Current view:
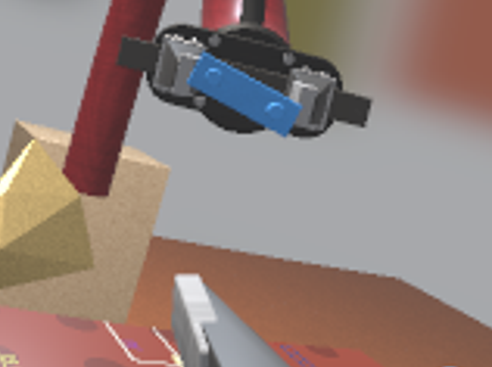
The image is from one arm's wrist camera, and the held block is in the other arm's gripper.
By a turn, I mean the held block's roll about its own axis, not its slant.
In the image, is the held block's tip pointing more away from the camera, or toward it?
toward
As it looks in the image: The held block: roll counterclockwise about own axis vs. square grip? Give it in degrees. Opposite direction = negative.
-14
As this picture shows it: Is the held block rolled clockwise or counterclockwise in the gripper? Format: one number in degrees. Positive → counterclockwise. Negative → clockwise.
-14
